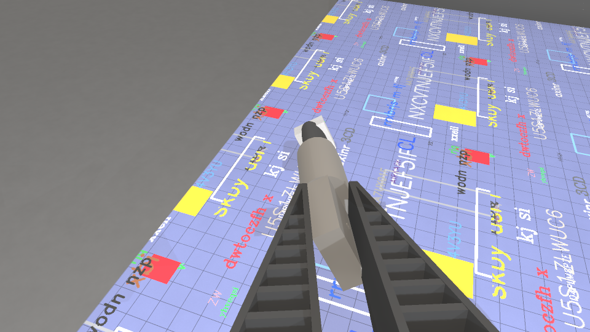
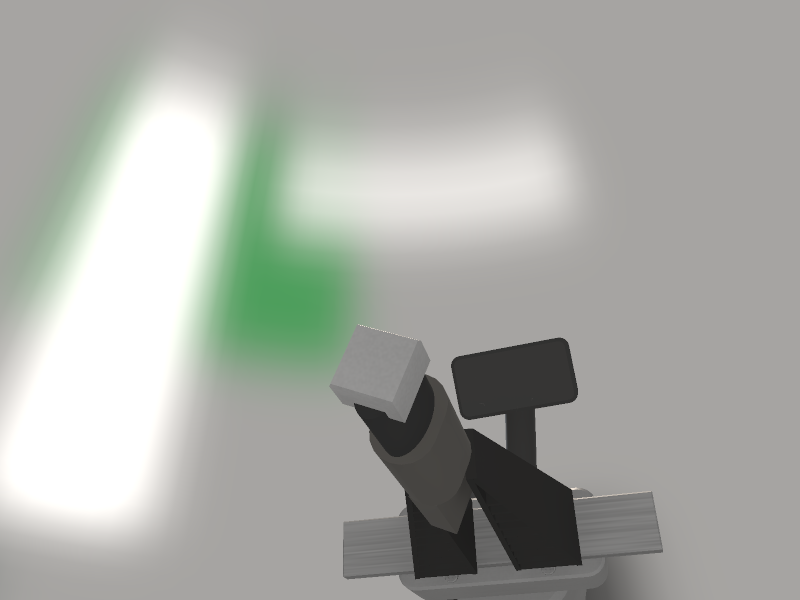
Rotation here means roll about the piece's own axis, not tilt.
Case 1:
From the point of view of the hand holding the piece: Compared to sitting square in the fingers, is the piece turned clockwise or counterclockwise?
counterclockwise

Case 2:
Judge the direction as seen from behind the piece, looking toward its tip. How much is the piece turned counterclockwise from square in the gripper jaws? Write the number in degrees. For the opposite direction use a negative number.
+23.8

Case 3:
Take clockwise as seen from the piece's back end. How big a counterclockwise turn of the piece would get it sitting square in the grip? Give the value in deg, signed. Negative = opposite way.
-23.8

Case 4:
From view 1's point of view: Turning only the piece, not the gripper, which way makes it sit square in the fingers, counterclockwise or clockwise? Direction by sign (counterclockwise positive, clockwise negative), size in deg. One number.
-23.8
